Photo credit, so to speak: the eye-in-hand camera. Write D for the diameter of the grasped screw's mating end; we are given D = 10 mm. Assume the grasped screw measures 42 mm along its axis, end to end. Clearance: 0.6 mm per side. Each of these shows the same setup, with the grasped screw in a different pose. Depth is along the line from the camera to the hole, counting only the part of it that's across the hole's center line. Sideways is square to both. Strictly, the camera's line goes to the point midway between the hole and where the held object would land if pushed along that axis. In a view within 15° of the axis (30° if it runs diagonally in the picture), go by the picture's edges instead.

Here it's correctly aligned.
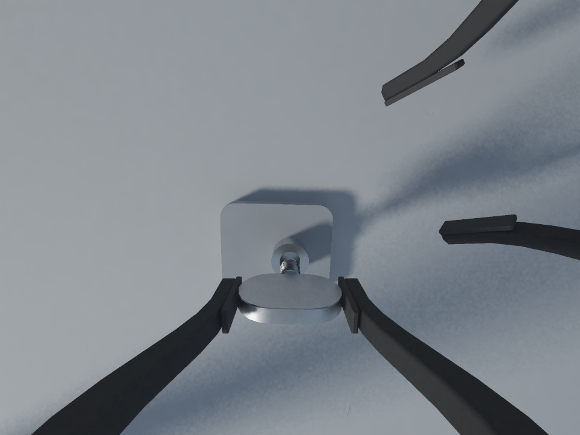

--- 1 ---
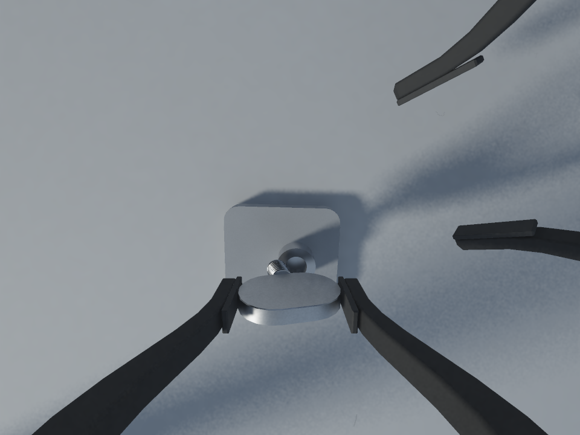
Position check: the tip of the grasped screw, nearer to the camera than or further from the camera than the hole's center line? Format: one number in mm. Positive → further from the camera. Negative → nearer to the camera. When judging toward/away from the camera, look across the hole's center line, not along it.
0
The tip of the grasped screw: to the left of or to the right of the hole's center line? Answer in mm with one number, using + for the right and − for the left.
-10
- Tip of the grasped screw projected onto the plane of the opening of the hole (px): [276, 265]
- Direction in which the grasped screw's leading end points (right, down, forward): [-0.25, -0.20, 0.95]
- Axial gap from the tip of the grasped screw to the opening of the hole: 4 mm

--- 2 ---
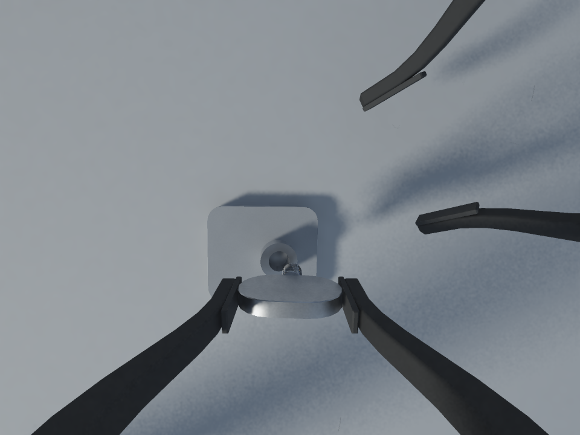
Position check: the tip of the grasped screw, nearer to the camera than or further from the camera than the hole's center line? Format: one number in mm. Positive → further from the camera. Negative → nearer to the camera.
5
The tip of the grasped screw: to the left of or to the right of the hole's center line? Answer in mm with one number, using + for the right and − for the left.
4
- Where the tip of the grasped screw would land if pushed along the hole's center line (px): [289, 266]
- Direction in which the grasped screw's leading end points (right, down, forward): [0.04, -0.10, 0.99]
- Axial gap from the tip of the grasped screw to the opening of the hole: 11 mm

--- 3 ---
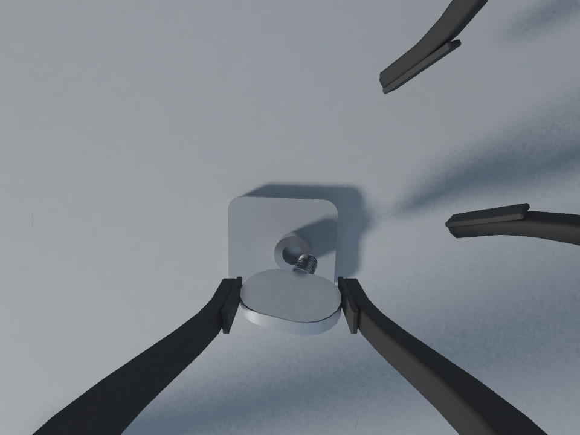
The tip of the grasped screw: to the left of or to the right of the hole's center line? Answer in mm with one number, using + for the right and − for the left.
9
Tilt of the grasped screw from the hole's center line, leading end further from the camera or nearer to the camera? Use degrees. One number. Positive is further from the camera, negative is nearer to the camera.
-16
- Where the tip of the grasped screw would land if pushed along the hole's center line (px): [309, 256]
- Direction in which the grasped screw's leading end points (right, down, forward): [0.33, -0.37, 0.87]
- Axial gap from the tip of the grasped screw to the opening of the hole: 9 mm

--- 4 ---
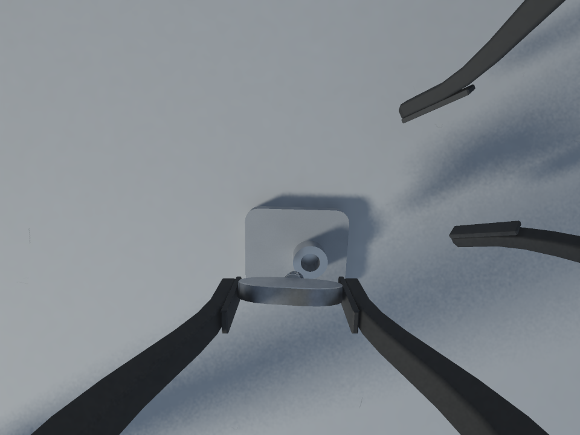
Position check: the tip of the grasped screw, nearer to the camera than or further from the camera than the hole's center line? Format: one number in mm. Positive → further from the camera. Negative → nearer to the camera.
0
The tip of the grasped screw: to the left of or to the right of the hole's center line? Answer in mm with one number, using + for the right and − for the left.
-10
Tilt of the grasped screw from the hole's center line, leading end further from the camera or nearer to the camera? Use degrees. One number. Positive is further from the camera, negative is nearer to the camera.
19
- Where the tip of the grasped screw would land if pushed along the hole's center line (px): [293, 265]
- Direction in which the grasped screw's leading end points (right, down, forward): [0.08, 0.12, 0.99]
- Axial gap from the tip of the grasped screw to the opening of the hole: 20 mm
